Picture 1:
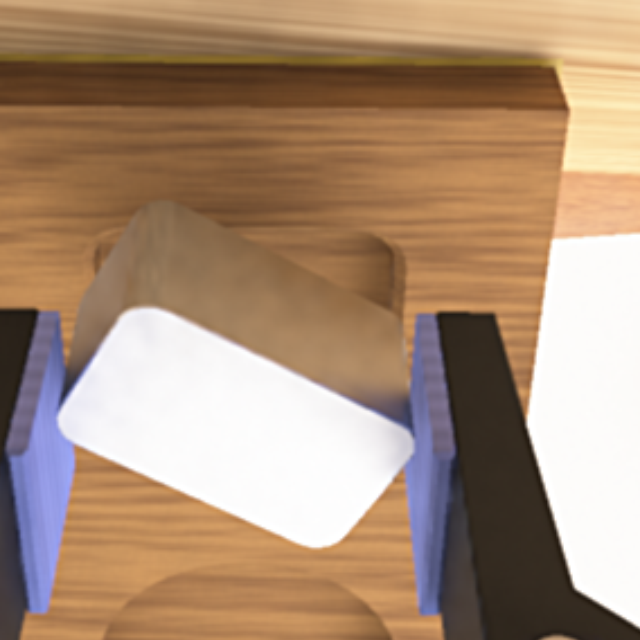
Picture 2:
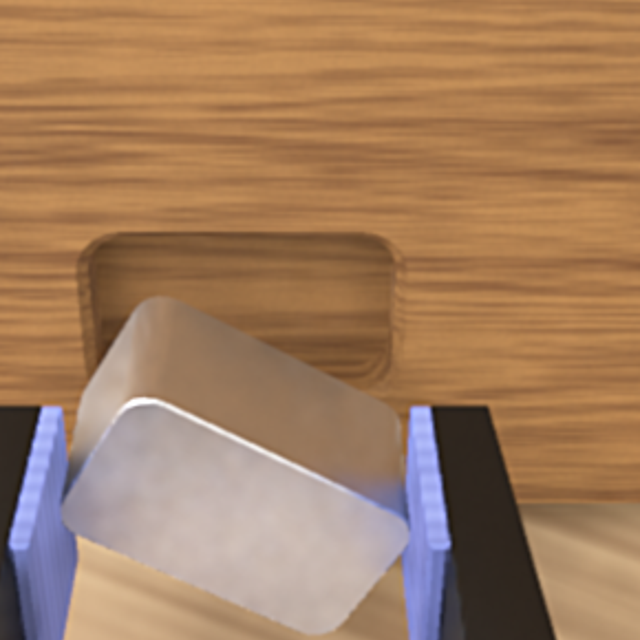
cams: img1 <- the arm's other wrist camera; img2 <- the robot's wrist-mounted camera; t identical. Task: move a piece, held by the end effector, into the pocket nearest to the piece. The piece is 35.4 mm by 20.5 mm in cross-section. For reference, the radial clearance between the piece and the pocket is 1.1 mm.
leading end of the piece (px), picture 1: [242, 320]
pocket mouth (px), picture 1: [244, 312]
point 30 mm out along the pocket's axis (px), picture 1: [237, 470]
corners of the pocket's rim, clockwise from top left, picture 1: [89, 235], [397, 237], [388, 384], [101, 382]
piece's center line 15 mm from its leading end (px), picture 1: [238, 399]
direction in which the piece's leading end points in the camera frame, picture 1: [0.00, -0.57, 0.82]
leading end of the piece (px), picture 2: [241, 413]
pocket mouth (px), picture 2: [243, 322]
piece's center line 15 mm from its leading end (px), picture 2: [237, 491]
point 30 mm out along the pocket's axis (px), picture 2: [235, 471]
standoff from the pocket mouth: 10.5 mm
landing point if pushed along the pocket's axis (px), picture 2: [243, 365]
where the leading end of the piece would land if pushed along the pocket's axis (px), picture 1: [244, 270]
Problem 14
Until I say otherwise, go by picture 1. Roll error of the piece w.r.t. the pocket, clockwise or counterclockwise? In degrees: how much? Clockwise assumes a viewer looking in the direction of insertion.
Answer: 31 degrees clockwise
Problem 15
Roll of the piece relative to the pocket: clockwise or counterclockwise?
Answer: clockwise
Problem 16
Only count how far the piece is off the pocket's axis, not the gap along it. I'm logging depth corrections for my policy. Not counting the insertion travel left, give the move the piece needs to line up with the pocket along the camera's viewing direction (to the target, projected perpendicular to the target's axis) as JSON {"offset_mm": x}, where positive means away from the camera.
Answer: {"offset_mm": 6.3}
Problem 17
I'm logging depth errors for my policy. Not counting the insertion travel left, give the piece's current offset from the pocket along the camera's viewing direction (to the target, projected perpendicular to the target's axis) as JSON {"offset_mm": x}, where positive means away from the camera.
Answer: {"offset_mm": -6.3}
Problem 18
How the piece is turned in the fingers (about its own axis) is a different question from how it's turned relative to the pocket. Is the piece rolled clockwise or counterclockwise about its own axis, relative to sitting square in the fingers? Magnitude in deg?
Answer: 31 degrees clockwise
